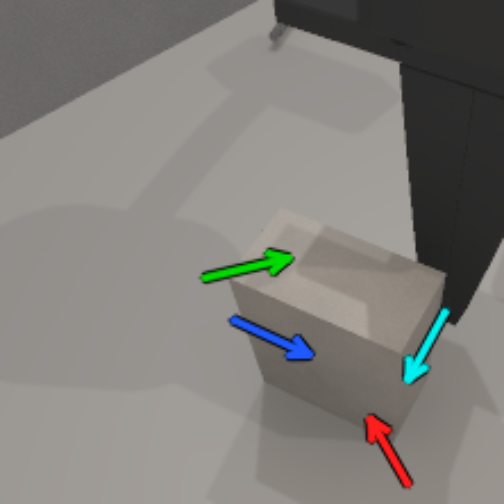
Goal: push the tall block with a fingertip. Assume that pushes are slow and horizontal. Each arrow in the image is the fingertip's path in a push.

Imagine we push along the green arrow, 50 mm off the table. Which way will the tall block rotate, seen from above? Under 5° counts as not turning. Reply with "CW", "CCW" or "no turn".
CW
